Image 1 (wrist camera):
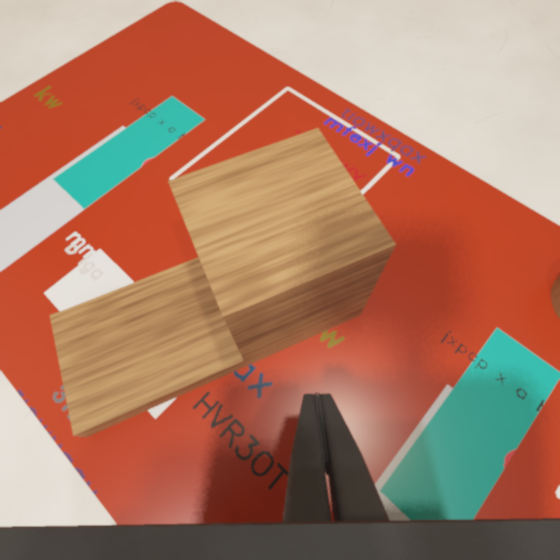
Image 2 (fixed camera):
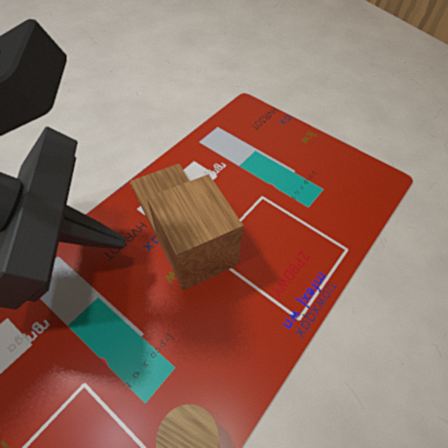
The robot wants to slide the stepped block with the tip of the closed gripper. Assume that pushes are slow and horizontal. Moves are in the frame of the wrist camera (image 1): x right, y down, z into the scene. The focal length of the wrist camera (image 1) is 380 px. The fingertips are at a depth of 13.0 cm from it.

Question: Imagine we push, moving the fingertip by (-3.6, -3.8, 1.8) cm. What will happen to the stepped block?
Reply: It slides, and turns clockwise by about 25° (seen from above).

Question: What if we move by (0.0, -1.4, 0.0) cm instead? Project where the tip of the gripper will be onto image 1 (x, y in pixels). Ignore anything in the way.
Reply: (317, 356)

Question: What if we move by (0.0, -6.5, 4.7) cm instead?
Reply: (307, 227)

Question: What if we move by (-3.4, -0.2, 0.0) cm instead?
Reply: (217, 392)

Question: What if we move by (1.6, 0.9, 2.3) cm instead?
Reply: (352, 404)
